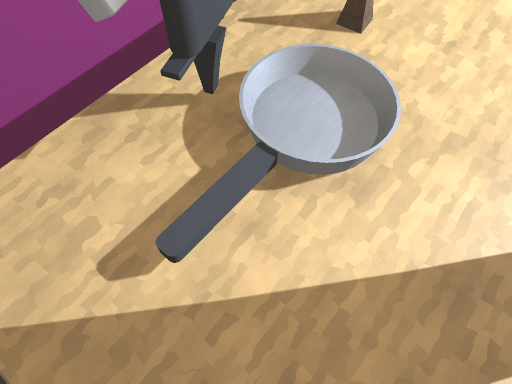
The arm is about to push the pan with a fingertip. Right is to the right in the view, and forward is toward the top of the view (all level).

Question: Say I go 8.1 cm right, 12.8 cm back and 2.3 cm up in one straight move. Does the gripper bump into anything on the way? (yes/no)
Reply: yes
